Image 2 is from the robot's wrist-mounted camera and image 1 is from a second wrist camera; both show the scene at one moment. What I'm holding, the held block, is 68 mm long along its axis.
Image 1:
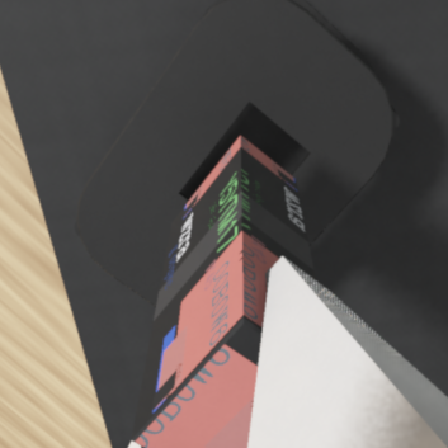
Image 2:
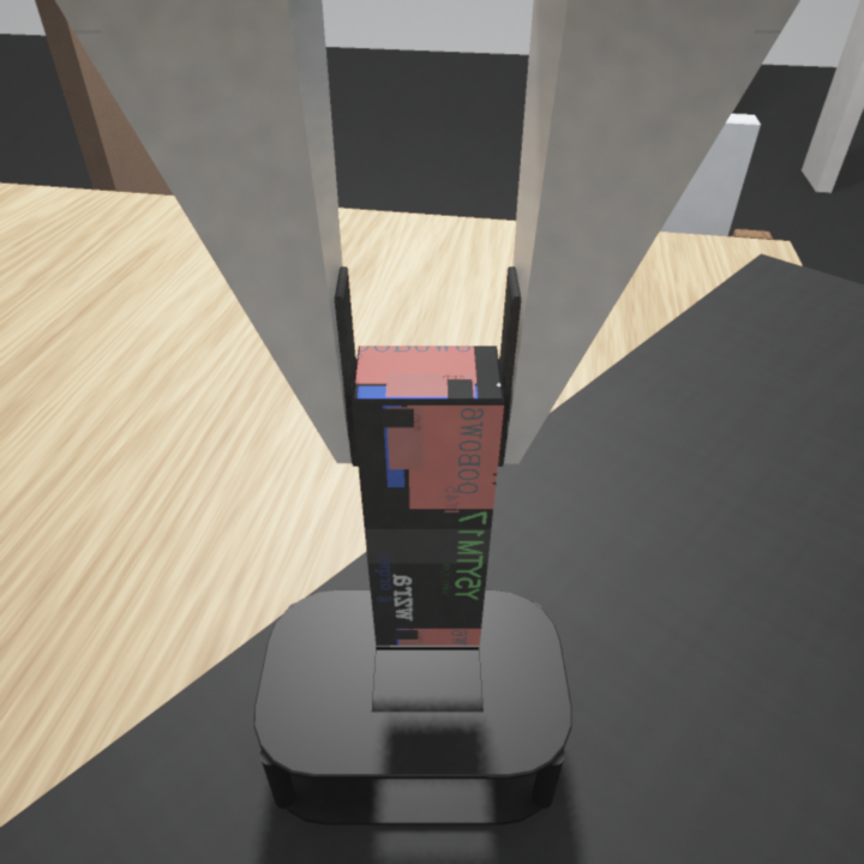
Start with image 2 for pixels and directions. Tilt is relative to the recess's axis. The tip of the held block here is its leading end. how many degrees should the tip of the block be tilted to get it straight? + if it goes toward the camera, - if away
+3°

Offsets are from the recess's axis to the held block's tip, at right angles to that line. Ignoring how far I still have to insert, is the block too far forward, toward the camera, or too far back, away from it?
It's too far back.

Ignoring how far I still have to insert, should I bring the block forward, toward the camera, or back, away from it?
I should bring it forward.
